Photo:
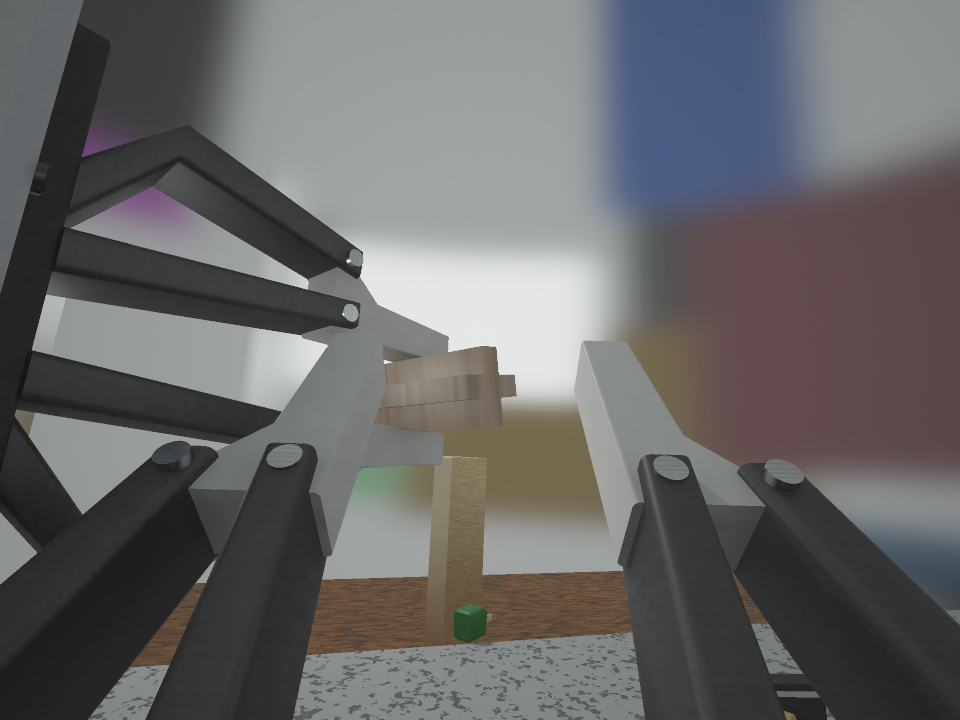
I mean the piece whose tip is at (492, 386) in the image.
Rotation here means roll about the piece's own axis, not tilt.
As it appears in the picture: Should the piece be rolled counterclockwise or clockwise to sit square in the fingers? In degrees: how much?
Clockwise, 11 degrees

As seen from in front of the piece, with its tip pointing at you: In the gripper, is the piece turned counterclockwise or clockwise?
Counterclockwise

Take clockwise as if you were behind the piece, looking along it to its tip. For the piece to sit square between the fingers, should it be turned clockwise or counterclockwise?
Counterclockwise

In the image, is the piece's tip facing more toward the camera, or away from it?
Toward

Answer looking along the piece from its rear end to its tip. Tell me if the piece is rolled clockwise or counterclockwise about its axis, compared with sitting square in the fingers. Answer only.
Clockwise
